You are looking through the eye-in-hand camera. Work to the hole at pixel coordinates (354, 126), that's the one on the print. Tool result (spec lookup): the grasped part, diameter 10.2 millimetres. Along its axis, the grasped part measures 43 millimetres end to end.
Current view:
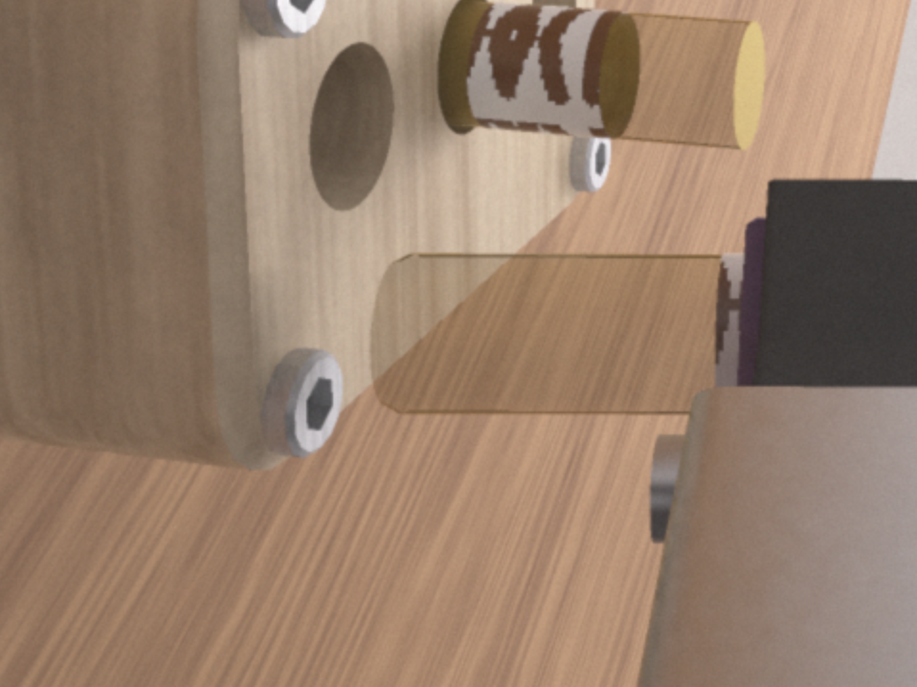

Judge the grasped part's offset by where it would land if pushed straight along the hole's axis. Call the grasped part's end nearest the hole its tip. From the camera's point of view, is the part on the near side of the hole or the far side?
The near side.

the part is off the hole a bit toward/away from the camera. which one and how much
toward, 3.2 mm

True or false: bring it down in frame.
False

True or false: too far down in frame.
True

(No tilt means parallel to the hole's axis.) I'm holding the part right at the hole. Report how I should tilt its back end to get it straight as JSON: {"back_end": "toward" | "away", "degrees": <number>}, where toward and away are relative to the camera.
{"back_end": "toward", "degrees": 8.8}

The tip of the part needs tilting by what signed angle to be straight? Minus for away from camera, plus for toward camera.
-8.8°

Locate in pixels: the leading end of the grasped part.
(392, 332)

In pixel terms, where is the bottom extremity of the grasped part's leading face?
(388, 405)

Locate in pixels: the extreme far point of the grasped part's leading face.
(412, 330)

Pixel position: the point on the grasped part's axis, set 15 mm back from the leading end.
(624, 333)

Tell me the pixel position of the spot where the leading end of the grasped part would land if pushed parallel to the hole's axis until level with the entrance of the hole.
(298, 322)
